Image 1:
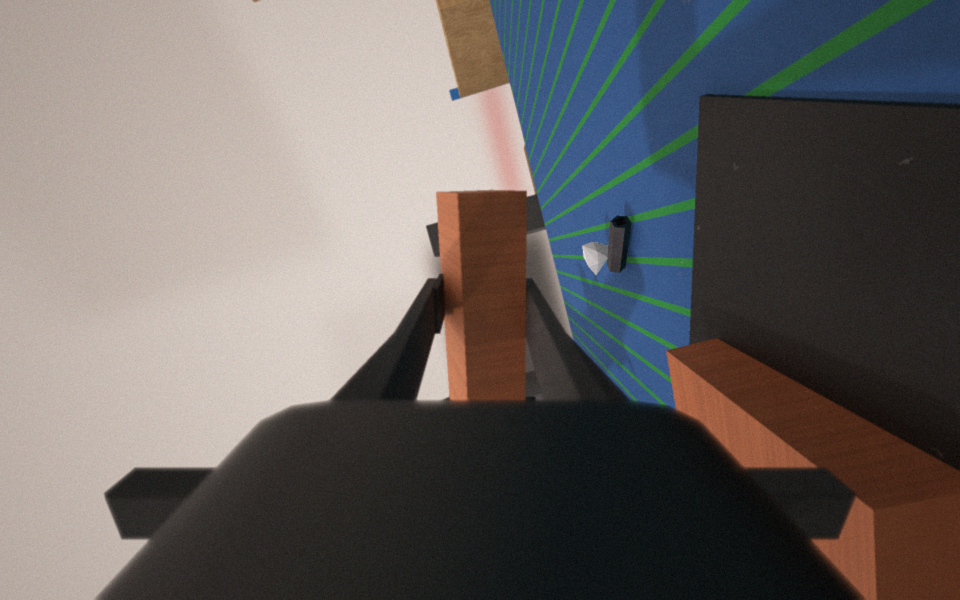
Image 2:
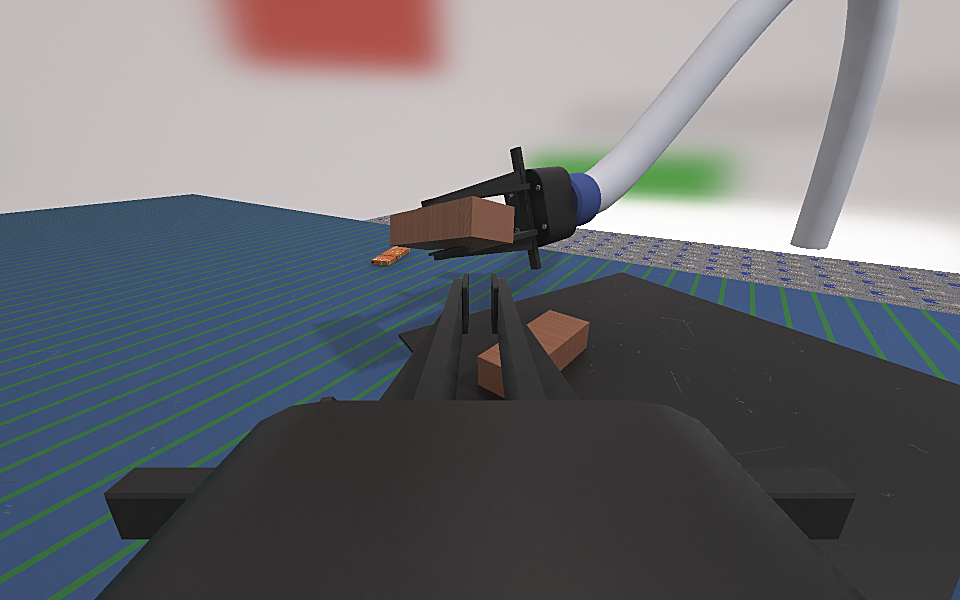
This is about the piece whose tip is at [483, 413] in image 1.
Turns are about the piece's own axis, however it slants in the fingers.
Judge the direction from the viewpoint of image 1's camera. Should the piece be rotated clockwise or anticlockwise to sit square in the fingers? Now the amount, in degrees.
clockwise, 17°
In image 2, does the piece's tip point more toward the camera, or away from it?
toward
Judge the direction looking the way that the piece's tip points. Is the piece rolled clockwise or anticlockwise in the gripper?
anticlockwise
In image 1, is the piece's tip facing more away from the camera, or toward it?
away
